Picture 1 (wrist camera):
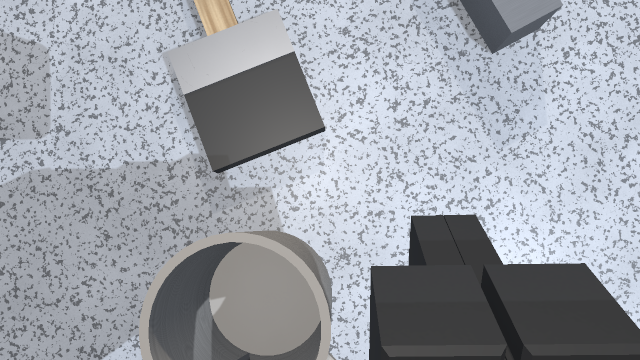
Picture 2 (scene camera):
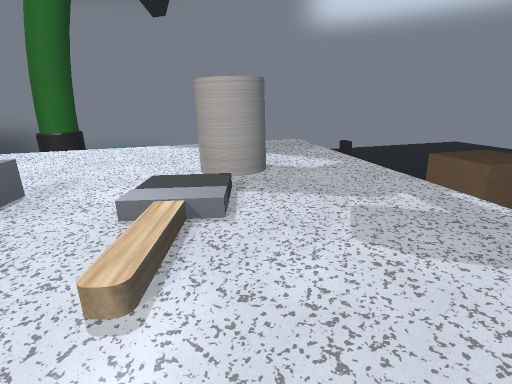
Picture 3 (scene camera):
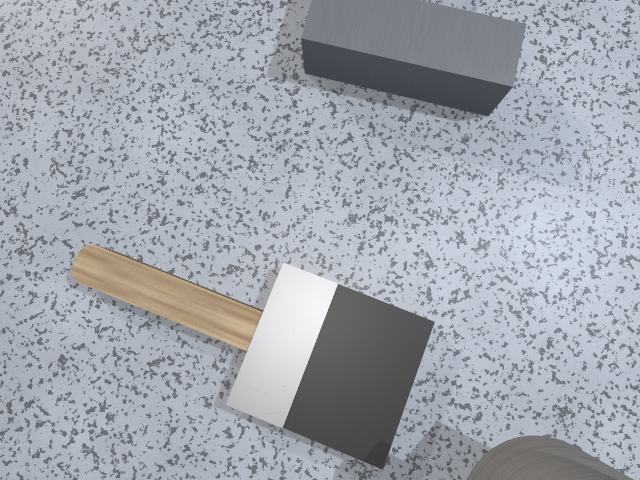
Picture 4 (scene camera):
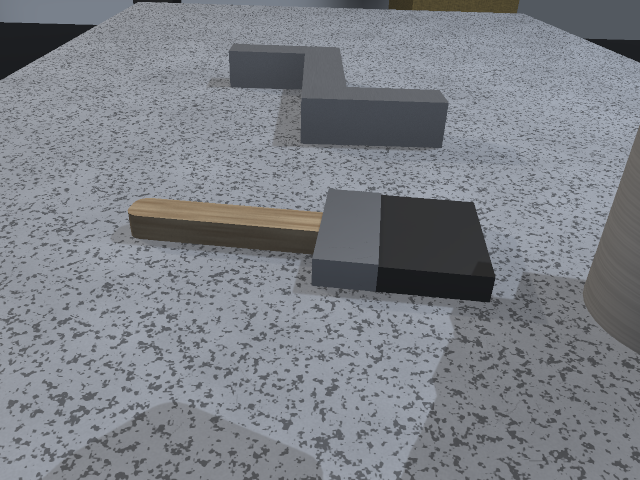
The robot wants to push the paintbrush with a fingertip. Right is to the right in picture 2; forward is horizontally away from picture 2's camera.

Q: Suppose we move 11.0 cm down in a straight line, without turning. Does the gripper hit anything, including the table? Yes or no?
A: Yes
